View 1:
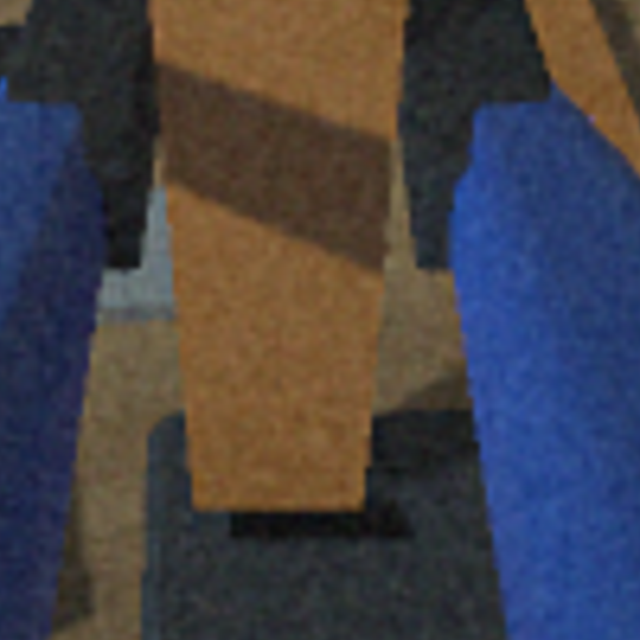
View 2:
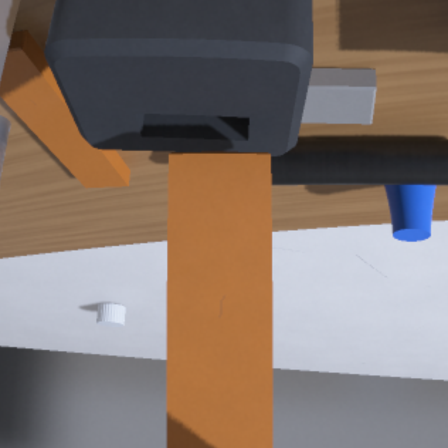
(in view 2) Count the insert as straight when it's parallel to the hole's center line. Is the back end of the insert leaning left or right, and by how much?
Right, 4°
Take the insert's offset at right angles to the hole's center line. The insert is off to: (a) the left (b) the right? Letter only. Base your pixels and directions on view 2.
b
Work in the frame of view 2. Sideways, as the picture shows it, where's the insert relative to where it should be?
Too far right
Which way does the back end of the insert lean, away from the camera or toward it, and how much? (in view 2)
Away from the camera, 7 degrees.
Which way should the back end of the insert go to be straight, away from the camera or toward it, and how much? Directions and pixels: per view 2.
Toward the camera, 7 degrees.
